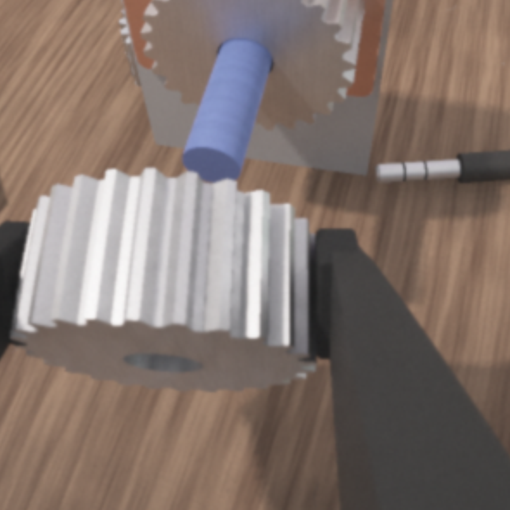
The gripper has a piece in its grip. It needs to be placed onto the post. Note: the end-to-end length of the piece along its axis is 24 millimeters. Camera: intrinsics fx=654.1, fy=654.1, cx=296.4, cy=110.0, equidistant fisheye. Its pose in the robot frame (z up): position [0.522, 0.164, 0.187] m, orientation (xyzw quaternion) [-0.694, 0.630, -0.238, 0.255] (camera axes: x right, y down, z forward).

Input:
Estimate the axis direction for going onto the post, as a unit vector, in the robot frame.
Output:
[1.00, -0.08, 0.00]
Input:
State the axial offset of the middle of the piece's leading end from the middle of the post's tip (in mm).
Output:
21
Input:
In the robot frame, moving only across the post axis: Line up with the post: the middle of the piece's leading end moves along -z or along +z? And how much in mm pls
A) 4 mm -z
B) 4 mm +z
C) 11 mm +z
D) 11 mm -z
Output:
A
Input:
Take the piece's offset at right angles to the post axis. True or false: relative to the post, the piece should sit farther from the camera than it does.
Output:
True
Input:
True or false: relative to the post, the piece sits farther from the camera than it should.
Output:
False
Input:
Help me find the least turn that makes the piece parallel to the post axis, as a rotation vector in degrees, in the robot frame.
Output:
[0, 6, -10]
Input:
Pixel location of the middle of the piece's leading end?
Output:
(173, 239)
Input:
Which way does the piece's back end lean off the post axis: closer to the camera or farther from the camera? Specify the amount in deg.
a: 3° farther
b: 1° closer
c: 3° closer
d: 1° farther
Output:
a
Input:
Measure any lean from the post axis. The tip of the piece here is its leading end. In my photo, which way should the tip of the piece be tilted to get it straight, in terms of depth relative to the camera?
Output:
Away from the camera
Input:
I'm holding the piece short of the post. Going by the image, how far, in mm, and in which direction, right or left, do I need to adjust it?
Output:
3 mm, right
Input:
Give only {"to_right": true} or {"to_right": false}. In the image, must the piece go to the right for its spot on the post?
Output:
{"to_right": true}
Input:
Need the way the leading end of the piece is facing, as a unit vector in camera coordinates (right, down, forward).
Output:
[0.00, -0.82, 0.58]
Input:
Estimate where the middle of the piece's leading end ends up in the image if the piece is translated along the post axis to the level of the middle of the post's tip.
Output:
(201, 152)
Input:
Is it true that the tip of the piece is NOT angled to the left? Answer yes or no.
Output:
no
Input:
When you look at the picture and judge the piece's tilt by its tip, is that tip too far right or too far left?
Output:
The tip is too far left.
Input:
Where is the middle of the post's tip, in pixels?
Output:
(211, 165)
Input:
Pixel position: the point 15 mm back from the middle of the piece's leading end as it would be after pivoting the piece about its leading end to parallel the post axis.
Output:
(151, 311)
